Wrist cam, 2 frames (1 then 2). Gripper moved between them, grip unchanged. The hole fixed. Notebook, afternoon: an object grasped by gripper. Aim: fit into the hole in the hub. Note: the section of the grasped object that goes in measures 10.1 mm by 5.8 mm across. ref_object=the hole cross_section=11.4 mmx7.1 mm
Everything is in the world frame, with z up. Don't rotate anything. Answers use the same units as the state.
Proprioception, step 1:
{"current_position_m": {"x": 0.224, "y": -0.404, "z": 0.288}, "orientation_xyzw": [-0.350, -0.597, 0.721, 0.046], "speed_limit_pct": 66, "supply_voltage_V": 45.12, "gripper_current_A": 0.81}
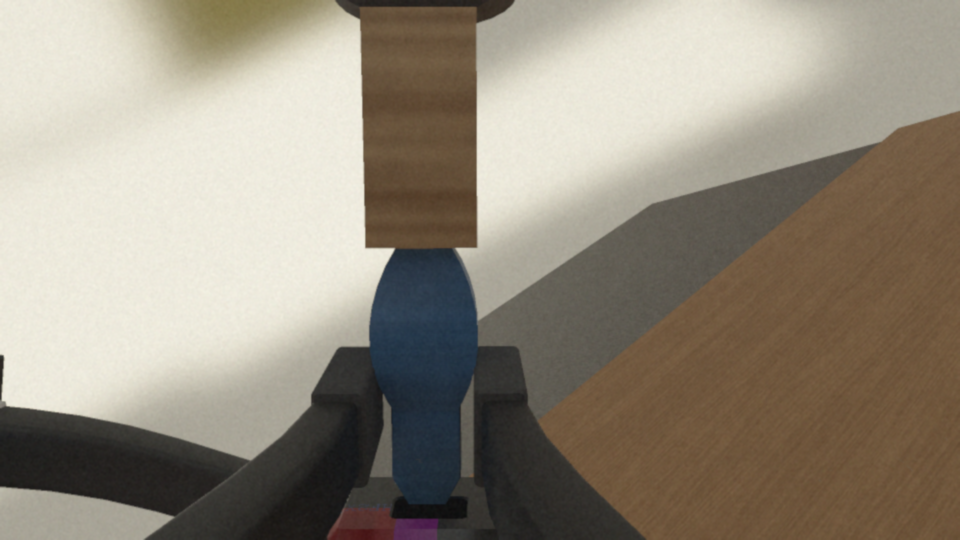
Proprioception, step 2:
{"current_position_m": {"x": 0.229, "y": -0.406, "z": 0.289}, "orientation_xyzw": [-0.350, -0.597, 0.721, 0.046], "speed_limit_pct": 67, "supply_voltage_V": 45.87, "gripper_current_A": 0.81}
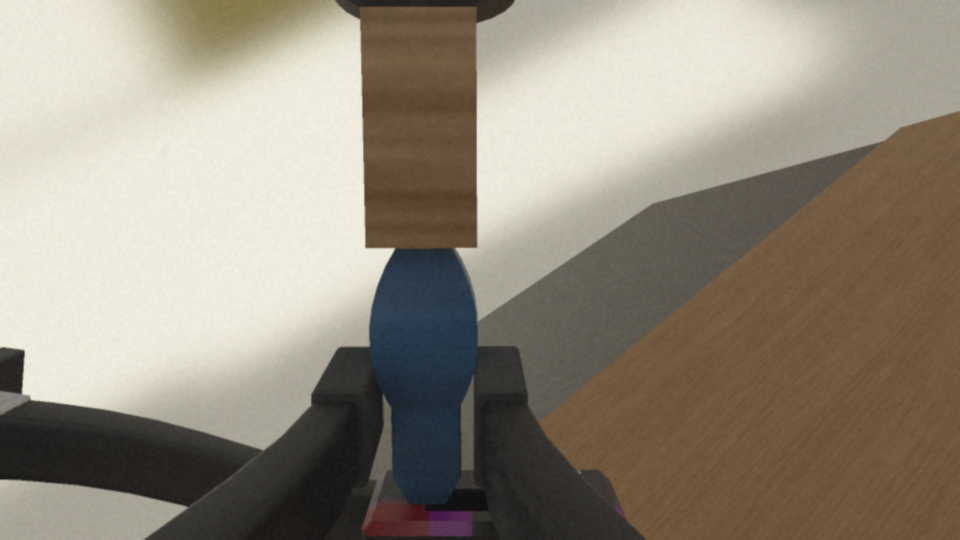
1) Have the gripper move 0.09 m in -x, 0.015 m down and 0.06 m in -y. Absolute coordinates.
{"x": 0.139, "y": -0.466, "z": 0.274}
